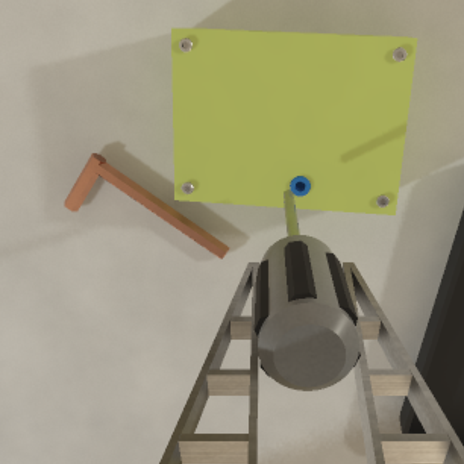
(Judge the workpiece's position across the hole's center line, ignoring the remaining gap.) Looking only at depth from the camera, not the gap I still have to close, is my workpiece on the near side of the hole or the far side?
It's on the far side.
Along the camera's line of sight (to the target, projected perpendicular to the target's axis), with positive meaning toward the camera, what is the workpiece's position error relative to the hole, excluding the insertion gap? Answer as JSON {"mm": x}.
{"mm": -1}
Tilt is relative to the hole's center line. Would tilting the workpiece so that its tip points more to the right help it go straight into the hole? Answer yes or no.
yes
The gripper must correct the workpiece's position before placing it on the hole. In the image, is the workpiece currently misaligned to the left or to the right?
To the left
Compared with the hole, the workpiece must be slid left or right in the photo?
Right
